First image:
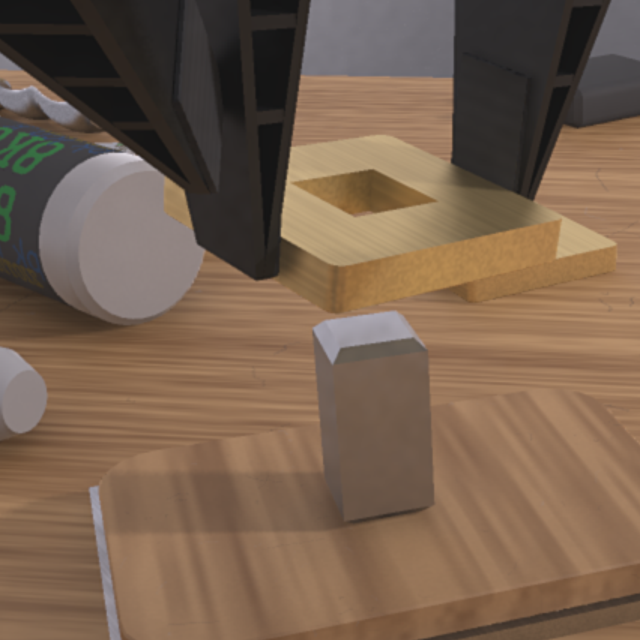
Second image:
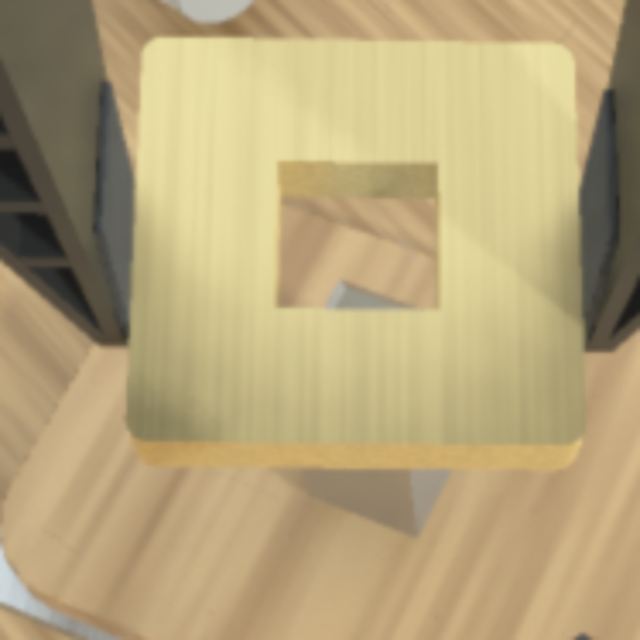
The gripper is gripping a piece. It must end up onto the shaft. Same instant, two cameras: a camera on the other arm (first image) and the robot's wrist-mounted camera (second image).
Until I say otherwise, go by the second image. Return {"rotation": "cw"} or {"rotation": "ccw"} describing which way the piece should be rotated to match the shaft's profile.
{"rotation": "cw"}
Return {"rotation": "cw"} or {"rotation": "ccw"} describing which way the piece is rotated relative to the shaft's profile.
{"rotation": "ccw"}
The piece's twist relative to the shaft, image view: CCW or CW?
CCW
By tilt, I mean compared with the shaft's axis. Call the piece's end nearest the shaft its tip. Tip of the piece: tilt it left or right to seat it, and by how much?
Right by 4°
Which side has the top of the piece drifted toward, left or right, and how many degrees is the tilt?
Right, 4°
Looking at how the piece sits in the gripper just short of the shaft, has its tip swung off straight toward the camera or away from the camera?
Its tip has swung 7° away from the camera.
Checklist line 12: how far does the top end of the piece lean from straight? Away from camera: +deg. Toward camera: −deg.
-7°
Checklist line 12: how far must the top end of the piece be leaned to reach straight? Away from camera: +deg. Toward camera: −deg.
7°
